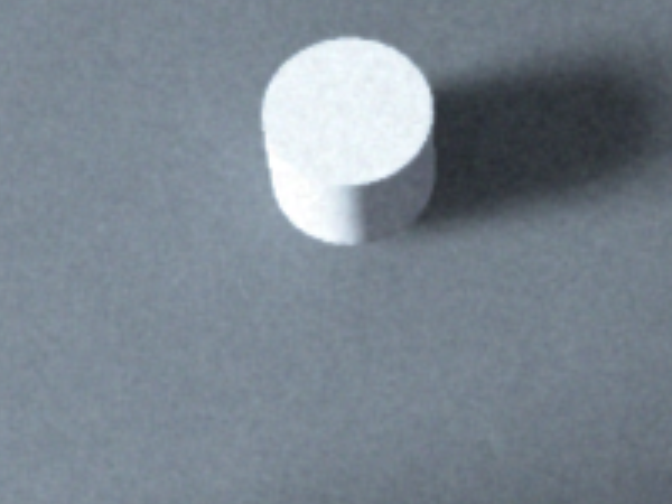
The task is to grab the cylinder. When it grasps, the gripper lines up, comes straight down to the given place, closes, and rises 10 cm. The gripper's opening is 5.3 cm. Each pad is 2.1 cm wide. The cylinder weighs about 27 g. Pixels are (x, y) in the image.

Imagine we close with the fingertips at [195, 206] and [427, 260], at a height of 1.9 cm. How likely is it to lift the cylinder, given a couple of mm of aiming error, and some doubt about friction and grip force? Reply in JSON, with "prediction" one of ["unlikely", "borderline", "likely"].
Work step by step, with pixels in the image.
Way in: clear.
The fingers overlap it by 0.8 cm from their tips.
They meet a corner or a slope.
That's too steep for friction to hold.
Answer: {"prediction": "unlikely"}
